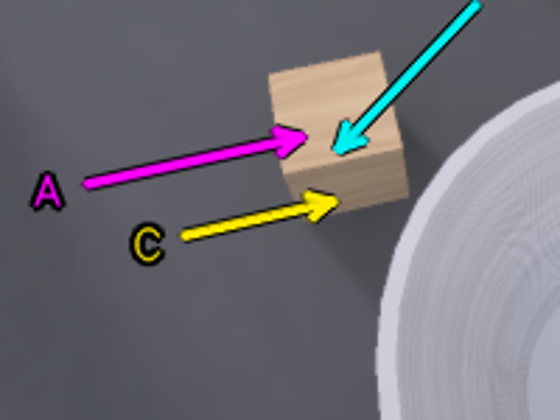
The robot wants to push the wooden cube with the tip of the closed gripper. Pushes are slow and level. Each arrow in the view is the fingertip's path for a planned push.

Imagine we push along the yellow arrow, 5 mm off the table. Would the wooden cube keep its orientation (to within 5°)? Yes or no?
No
